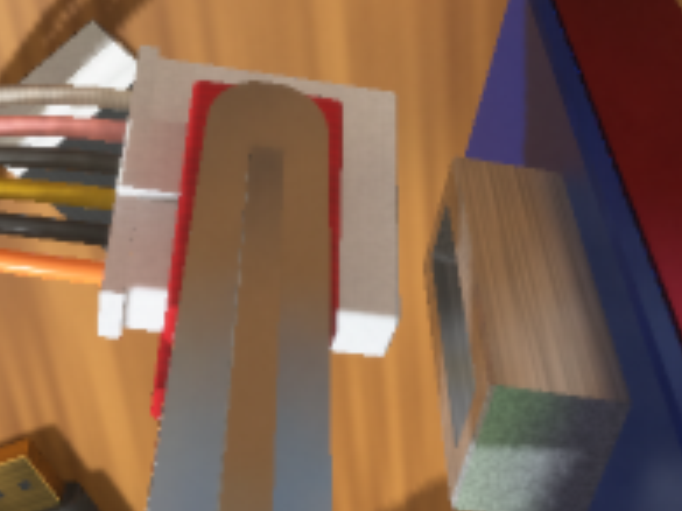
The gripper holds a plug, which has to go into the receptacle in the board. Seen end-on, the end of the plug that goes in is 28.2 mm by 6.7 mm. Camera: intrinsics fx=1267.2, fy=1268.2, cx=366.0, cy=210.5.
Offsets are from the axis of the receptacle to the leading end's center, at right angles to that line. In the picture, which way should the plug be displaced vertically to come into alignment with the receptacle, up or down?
Down
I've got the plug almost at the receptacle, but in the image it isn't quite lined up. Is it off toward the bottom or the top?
top
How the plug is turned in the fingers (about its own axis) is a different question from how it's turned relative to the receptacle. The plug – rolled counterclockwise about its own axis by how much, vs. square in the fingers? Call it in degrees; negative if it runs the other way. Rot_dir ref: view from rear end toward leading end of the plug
1.5
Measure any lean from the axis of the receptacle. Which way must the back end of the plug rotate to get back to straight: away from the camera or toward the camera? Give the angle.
Away from the camera, 1.6°
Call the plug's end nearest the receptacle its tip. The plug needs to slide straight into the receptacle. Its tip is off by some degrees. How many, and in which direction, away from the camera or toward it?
1.6 degrees, away from the camera.
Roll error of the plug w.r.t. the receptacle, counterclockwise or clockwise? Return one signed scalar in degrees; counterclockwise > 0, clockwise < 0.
-19.3
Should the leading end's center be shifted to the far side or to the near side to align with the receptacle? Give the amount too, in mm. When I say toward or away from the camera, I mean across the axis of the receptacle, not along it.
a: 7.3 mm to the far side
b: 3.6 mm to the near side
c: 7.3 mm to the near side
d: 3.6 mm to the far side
c
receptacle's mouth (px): [451, 315]
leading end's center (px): [391, 218]
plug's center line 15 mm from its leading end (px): [238, 198]
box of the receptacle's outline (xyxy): [431, 200, 476, 452]
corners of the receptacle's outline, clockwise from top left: [447, 200], [476, 388], [455, 452], [431, 258]
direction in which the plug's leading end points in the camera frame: [0.98, 0.13, 0.16]
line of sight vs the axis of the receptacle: 77.9°
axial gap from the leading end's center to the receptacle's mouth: 5.8 mm
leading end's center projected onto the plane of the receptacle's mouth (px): [448, 226]
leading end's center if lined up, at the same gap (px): [390, 306]
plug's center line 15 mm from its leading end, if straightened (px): [239, 194]
